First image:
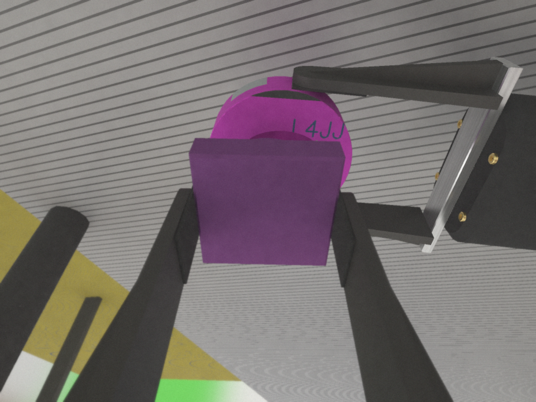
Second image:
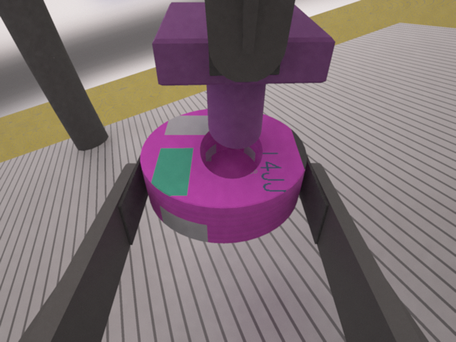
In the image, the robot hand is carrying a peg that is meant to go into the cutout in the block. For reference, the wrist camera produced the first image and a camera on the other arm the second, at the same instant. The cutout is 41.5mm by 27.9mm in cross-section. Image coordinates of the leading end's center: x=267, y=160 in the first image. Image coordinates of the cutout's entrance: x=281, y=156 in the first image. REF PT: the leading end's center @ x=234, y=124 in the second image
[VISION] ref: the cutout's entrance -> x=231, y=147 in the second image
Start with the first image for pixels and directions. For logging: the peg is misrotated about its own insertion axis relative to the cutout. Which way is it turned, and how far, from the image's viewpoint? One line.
counterclockwise 3 degrees
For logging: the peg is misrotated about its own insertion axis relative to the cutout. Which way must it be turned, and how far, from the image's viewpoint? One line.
clockwise 3 degrees
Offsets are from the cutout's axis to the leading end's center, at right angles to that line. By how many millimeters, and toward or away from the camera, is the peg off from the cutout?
2 mm toward the camera.
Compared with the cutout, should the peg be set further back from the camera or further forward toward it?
Further back
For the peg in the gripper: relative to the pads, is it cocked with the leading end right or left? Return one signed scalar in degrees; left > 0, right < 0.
0
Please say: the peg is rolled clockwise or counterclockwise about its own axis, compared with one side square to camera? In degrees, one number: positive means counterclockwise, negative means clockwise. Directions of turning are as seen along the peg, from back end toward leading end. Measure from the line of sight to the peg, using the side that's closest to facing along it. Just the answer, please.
0
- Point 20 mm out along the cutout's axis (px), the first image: x=282, y=178
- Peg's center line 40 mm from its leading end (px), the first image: x=265, y=212
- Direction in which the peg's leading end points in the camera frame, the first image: [0.01, -0.59, 0.80]
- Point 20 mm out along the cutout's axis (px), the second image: x=232, y=107
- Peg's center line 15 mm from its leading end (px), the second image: x=235, y=93
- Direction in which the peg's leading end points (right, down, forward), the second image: [-0.01, 0.76, 0.65]
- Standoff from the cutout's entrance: 8 mm
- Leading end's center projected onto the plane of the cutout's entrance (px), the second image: x=234, y=138
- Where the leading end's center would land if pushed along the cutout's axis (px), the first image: x=267, y=152
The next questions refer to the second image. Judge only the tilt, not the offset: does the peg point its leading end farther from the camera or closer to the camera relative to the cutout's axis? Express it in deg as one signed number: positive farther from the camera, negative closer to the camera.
0
